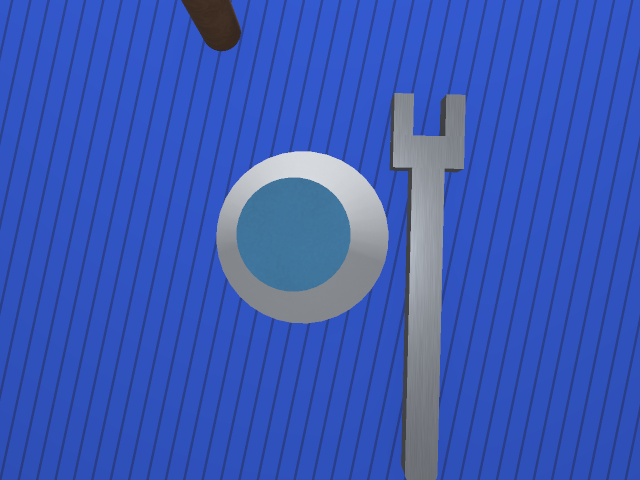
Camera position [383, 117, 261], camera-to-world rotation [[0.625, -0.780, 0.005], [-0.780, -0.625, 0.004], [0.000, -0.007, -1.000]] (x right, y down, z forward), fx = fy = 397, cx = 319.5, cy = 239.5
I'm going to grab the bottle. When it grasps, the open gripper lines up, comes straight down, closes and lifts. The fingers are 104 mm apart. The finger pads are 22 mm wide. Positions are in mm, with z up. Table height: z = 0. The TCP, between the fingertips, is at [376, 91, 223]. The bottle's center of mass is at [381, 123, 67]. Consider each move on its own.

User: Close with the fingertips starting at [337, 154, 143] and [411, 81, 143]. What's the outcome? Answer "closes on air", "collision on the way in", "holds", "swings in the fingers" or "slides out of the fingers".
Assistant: holds

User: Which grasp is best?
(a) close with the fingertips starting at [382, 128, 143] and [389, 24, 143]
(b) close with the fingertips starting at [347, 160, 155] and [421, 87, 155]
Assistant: (b)

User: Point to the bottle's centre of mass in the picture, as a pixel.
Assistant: [306, 238]
